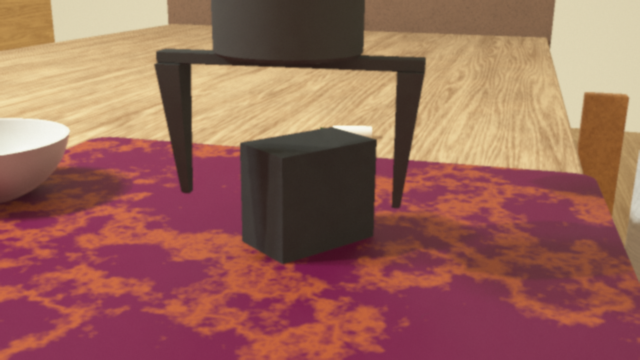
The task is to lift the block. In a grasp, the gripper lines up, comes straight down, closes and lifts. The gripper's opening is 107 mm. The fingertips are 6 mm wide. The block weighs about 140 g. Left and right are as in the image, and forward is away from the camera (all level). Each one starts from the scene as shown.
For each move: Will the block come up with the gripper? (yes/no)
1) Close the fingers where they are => no
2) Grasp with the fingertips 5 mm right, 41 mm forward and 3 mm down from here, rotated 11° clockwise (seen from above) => yes
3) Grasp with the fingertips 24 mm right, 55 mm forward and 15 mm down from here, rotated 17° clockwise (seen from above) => yes
